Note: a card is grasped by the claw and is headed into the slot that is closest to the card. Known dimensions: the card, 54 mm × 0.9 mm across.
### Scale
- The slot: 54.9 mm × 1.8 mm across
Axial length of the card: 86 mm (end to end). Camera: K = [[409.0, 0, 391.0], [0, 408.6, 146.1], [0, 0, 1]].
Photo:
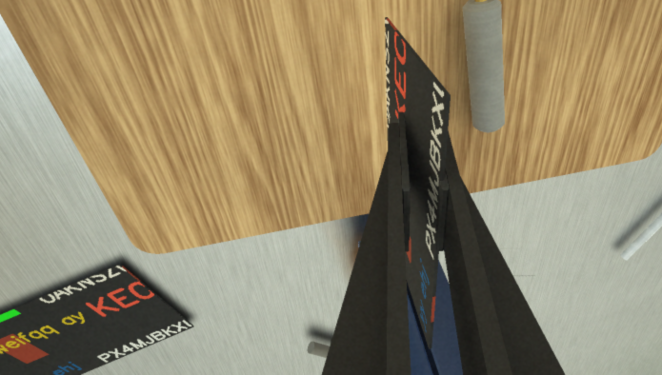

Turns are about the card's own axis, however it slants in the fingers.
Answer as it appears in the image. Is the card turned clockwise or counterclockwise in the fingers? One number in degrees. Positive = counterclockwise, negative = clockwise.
13
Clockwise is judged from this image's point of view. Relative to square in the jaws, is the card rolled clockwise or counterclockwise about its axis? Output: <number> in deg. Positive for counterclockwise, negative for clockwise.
13
